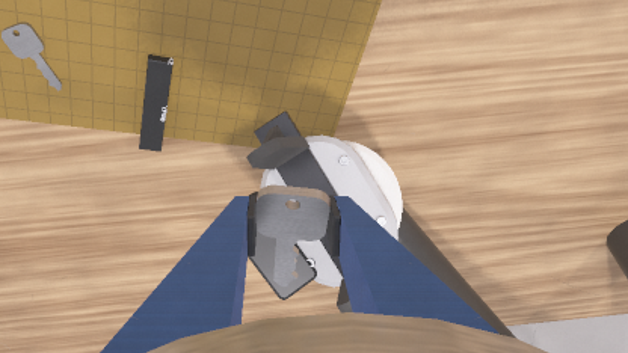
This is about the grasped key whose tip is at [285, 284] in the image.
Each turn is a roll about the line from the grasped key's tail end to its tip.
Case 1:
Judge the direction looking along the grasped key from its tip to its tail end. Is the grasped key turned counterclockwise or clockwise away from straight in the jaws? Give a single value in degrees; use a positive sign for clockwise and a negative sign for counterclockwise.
-5.5
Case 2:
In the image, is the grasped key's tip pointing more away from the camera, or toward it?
Away
